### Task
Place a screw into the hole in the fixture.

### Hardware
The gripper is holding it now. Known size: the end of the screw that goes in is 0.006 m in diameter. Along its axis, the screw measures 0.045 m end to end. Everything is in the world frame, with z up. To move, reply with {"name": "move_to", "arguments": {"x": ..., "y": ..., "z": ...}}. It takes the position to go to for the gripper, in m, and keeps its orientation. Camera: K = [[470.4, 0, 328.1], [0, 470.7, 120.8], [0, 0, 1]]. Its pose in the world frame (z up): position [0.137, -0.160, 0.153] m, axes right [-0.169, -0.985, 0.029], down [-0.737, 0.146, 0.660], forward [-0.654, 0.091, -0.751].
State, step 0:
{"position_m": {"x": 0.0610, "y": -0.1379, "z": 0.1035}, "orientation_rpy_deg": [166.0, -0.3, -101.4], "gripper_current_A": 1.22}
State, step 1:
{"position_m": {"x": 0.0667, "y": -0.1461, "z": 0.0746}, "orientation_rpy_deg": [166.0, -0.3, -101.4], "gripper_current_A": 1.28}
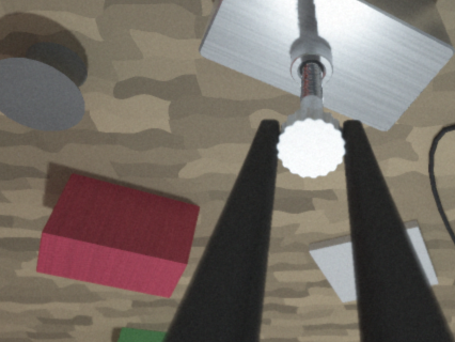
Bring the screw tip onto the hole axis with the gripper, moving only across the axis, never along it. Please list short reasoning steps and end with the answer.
Now at {"x": 0.0667, "y": -0.1461, "z": 0.0746}
Move by {"x": -0.0004, "y": 0.0001, "z": 0.0000}
x: 0.0667 - 0.0004 = 0.0663
y: -0.1461 + 0.0001 = -0.1460
z: 0.0746 + 0.0000 = 0.0746
So: {"name": "move_to", "arguments": {"x": 0.0663, "y": -0.1460, "z": 0.0746}}

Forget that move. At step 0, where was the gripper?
{"x": 0.0610, "y": -0.1379, "z": 0.1035}

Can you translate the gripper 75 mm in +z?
{"name": "move_to", "arguments": {"x": 0.0667, "y": -0.1461, "z": 0.1496}}

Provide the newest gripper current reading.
1.28 A
